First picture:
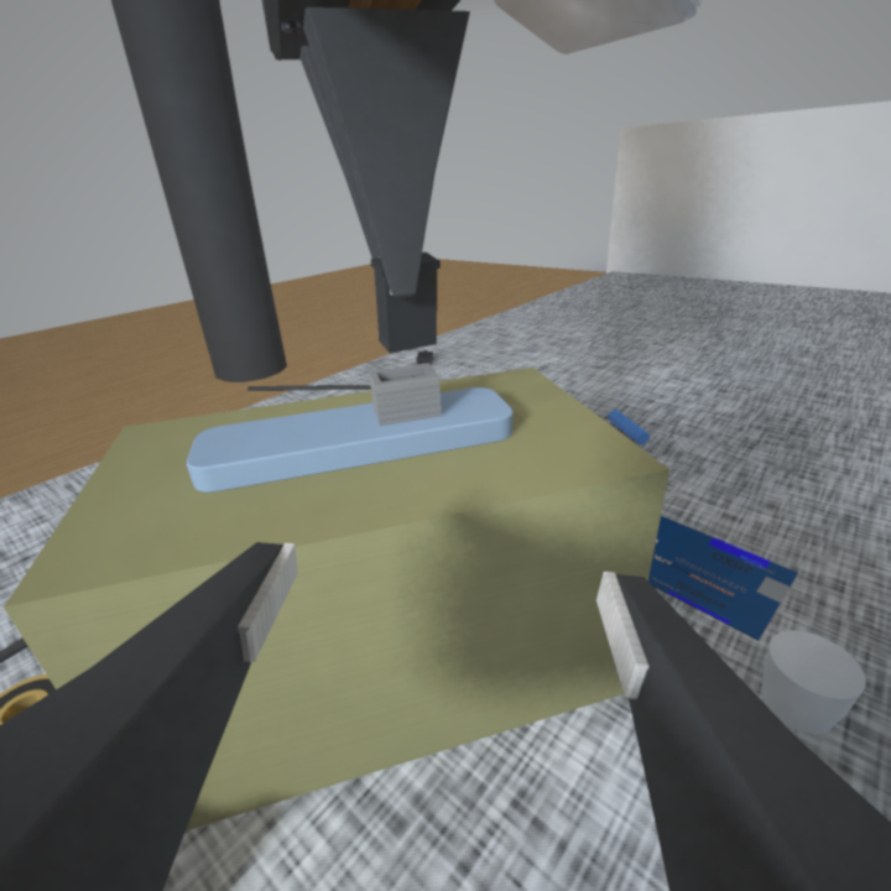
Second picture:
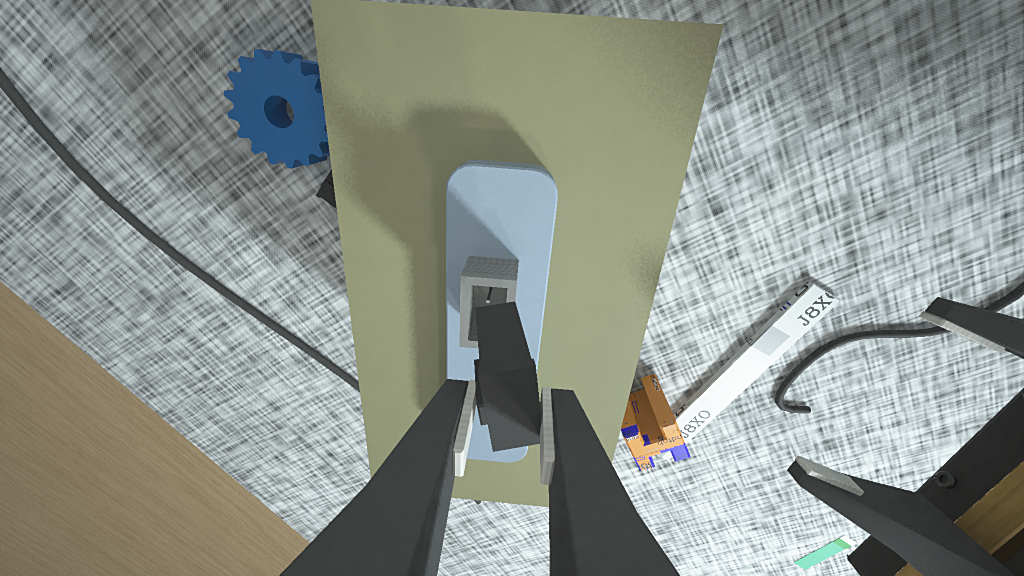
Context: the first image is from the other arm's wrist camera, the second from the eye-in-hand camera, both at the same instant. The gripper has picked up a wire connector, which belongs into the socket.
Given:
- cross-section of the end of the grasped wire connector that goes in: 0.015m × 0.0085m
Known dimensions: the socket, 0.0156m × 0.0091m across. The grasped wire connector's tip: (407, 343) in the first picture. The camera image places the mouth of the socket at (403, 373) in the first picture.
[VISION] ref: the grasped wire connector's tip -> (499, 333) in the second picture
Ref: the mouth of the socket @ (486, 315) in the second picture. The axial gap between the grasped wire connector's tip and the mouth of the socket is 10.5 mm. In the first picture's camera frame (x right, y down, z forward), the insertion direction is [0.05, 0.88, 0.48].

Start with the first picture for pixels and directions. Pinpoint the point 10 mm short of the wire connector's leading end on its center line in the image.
(406, 311)

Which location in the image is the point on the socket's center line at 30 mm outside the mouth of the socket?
(394, 273)

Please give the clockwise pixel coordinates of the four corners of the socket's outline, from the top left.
(376, 372), (423, 365), (430, 375), (380, 382)

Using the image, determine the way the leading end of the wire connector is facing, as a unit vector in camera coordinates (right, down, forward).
[-0.02, 0.79, 0.61]

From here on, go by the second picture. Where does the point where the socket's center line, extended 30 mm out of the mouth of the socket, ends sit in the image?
(469, 397)

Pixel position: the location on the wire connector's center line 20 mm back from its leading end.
(510, 393)

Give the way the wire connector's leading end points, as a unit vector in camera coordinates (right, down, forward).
[-0.11, -0.43, 0.90]

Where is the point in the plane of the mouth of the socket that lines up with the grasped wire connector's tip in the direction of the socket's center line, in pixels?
(503, 311)

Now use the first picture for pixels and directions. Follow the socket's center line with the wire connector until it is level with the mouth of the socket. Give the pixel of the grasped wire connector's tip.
(410, 377)

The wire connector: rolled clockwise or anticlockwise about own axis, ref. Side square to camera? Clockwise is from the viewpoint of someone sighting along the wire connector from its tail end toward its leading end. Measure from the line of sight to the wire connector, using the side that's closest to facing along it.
Anticlockwise

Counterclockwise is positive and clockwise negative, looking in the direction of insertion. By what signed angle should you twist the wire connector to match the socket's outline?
-11°

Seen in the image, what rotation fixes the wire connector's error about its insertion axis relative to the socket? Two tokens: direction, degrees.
clockwise 11

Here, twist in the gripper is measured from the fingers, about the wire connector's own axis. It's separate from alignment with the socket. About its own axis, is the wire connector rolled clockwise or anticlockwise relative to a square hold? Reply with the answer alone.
Anticlockwise

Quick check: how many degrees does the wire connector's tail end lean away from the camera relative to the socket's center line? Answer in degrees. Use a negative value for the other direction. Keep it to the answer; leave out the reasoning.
-9

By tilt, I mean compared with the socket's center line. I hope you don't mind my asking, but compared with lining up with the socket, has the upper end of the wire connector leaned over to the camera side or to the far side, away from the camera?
Camera side

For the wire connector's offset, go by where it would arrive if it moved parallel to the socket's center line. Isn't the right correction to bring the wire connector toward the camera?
No

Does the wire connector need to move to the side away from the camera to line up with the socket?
Yes

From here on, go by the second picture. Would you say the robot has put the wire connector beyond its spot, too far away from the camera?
No
